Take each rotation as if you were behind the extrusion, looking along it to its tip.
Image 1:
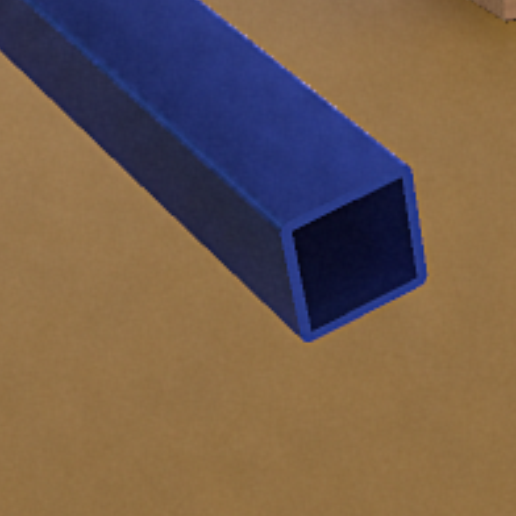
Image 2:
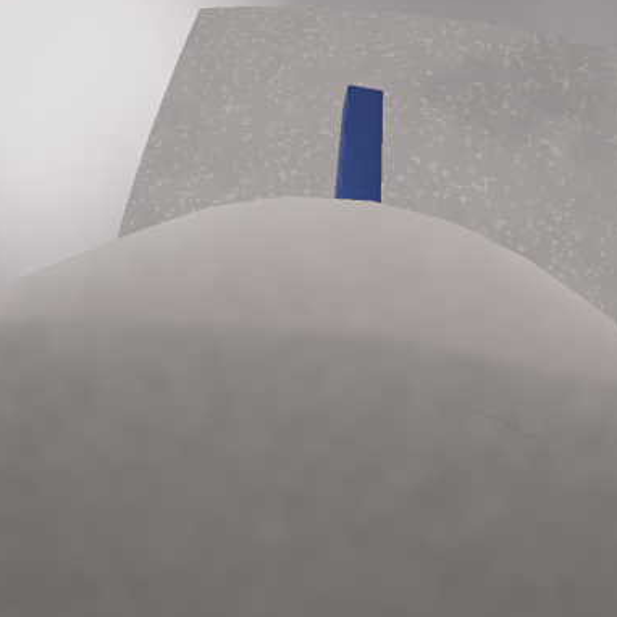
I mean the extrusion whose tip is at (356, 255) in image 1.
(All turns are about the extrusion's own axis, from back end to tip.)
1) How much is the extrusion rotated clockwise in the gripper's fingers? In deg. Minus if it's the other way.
13
